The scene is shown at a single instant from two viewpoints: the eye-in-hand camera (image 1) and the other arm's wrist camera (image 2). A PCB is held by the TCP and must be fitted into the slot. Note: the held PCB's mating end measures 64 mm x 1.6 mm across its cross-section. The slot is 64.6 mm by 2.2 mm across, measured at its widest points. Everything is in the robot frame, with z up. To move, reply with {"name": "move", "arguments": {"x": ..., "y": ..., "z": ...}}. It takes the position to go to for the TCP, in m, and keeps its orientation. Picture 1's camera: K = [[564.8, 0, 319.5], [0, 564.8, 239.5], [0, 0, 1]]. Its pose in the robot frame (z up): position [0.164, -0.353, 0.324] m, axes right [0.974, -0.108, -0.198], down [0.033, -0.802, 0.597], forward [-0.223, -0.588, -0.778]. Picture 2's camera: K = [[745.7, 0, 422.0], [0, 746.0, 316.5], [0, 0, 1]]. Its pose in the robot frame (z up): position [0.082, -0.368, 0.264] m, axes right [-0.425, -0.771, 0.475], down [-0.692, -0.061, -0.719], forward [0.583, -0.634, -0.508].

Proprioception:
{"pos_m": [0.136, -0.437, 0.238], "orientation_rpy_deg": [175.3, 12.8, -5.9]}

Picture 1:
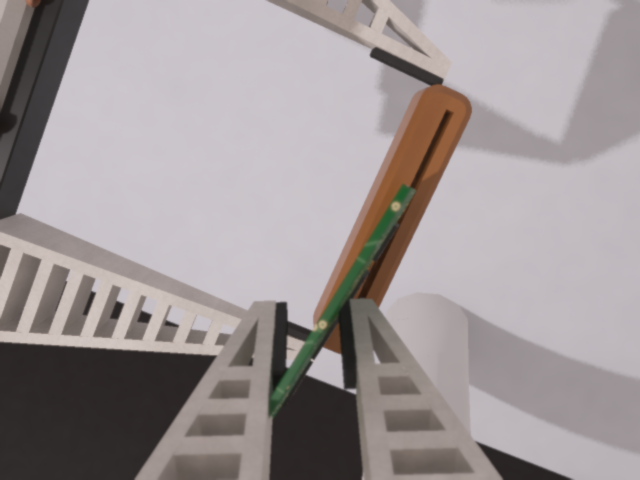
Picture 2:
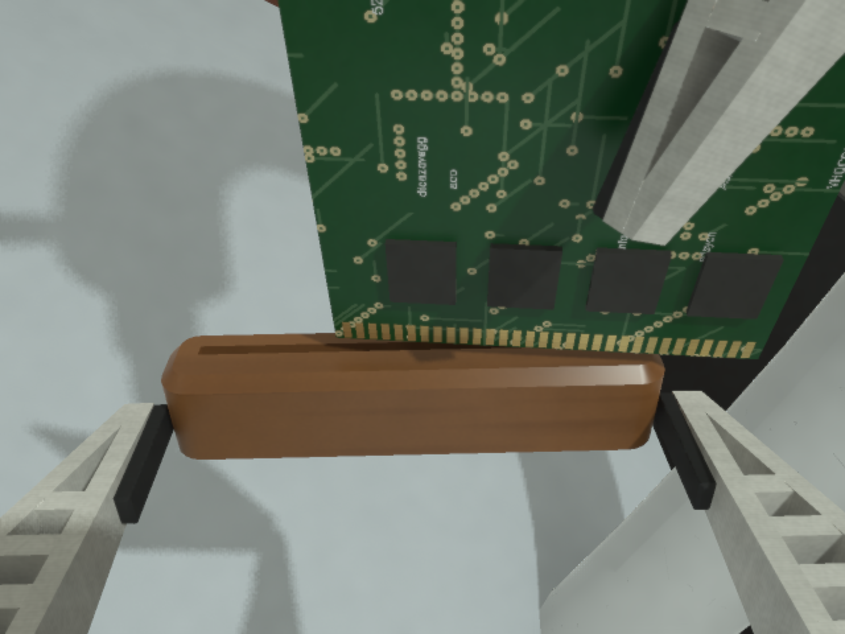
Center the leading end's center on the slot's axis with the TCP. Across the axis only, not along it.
{"name": "move", "arguments": {"x": 0.148, "y": -0.422, "z": 0.227}}

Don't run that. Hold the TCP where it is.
{"name": "move", "arguments": {"x": 0.136, "y": -0.437, "z": 0.238}}
